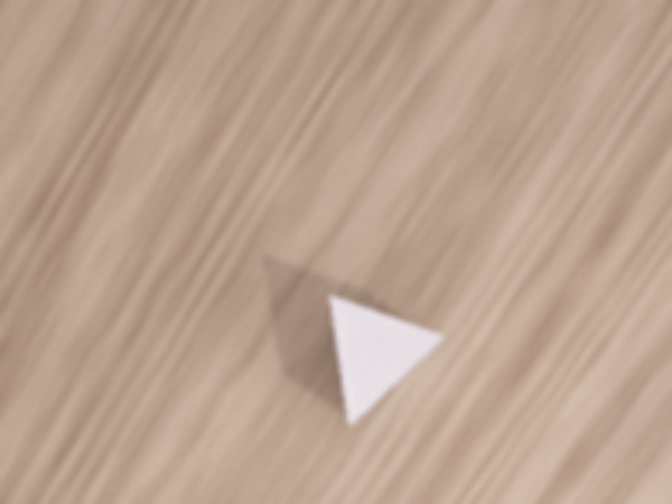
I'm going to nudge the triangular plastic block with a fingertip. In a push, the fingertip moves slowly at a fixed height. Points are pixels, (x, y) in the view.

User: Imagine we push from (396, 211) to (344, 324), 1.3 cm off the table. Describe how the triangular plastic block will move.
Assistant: It slides, and turns counterclockwise by about 20° (seen from above).
